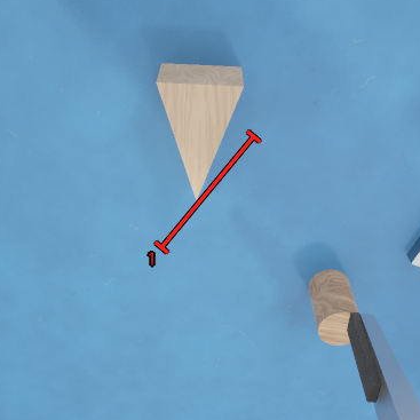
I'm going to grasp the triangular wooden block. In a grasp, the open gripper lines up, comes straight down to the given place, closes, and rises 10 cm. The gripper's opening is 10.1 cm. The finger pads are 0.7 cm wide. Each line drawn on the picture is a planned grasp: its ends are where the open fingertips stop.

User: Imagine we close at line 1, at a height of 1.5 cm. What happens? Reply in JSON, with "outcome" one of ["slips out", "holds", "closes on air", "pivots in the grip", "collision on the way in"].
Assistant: {"outcome": "closes on air"}
